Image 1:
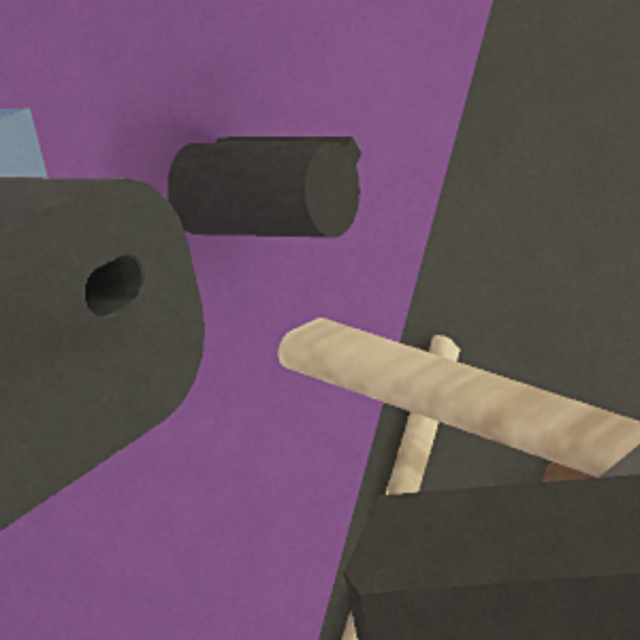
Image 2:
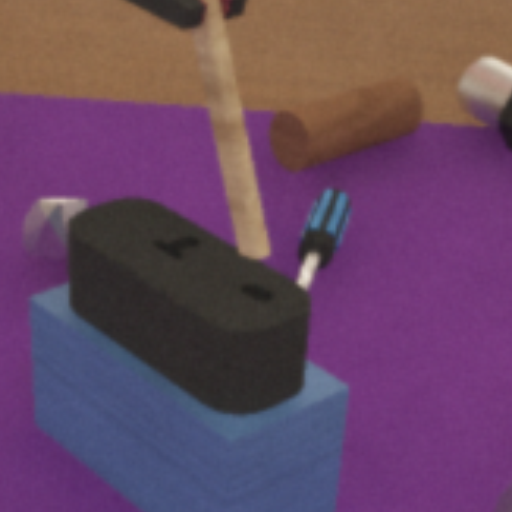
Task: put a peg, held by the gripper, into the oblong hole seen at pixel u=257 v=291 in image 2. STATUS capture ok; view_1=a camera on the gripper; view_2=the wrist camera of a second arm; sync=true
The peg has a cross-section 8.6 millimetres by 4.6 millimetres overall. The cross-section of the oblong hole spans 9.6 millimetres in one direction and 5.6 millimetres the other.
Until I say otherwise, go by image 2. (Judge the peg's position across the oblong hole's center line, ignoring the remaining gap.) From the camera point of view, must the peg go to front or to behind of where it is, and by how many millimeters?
To behind, 13.1 mm
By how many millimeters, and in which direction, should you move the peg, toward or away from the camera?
13.1 mm away from the camera
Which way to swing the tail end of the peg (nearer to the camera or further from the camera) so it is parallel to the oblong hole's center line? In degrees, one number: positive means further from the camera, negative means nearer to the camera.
-3
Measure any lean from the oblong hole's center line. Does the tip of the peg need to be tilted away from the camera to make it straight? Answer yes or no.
yes
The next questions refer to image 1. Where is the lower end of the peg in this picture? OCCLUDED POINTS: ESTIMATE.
(305, 342)
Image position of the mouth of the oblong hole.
(115, 285)
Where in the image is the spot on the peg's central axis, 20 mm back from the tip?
(437, 387)
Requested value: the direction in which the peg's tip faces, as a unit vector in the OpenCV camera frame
[-0.85, -0.24, 0.47]
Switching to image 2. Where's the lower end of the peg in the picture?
(254, 252)
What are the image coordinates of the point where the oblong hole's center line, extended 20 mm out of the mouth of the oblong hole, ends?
(262, 216)
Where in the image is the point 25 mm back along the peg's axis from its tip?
(233, 148)
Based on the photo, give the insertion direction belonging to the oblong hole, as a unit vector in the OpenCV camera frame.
[-0.01, 0.81, 0.59]
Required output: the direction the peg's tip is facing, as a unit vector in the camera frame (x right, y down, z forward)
[0.23, 0.83, 0.51]
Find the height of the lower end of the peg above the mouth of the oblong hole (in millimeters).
17.6
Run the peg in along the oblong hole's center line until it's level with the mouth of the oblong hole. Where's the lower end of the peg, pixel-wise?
(250, 319)
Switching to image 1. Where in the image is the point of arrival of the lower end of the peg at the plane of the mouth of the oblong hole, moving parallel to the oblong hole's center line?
(181, 337)
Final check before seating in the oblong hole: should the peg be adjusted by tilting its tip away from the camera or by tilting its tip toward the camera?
It should be adjusted by tilting its tip 8° toward the camera.
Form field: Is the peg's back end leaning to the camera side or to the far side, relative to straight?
The back end leans 8° to the camera side.
